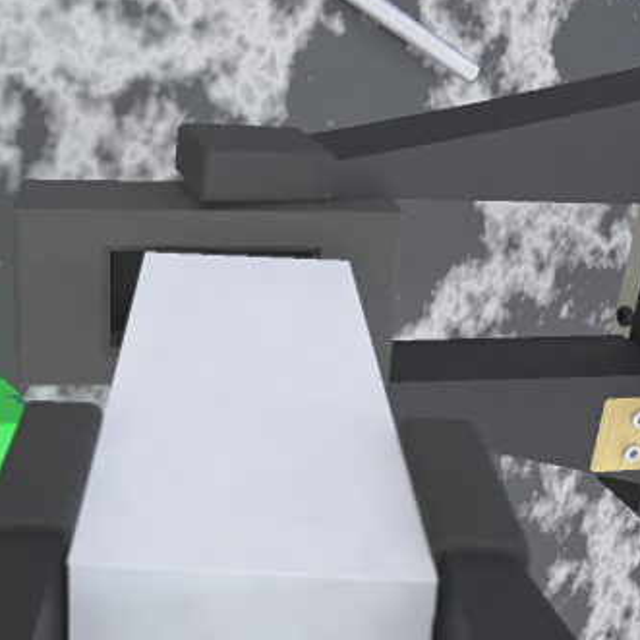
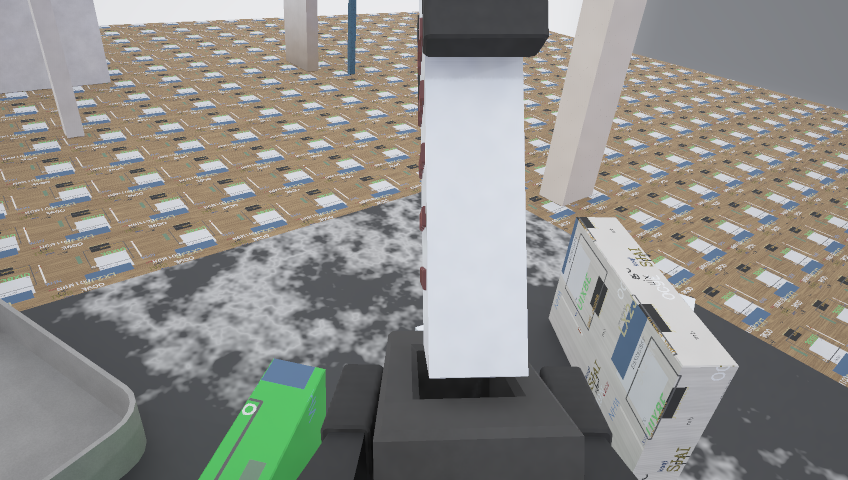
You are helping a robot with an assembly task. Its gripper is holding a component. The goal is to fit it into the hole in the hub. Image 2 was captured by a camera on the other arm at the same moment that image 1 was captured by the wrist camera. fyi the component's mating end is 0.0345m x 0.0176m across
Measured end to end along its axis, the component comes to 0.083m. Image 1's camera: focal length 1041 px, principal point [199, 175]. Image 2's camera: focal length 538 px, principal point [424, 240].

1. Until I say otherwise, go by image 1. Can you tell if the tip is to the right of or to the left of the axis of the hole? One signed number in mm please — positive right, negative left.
5.7

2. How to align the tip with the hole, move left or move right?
left

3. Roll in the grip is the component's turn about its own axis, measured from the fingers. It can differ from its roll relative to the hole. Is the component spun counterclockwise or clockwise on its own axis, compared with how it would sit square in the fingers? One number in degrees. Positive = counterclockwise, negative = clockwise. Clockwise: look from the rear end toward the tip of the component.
0

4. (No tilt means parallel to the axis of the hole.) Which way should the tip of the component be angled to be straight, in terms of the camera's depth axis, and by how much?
Toward the camera, 2°

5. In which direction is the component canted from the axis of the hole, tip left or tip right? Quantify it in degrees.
5° right

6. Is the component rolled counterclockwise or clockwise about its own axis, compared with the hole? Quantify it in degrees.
0°

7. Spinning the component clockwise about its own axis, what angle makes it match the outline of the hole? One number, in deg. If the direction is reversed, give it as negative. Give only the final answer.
0
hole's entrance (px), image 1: [210, 302]
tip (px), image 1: [244, 304]
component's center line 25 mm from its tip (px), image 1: [245, 370]
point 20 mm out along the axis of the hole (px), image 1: [219, 353]
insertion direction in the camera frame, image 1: [-0.06, -0.29, 0.96]
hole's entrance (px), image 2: [459, 366]
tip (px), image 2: [468, 358]
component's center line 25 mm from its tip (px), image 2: [466, 238]
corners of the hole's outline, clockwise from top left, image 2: [416, 345], [489, 343], [517, 394], [419, 396]
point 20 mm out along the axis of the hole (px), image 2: [458, 275]
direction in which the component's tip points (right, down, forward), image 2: [0.01, 1.00, -0.02]
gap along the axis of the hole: 3.4 mm
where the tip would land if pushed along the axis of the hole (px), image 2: [468, 374]
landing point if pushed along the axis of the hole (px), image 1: [242, 296]

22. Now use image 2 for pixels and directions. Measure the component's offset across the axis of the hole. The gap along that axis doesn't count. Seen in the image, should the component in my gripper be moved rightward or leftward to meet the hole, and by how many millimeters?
Leftward, 1.8 mm

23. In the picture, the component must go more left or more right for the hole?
More left
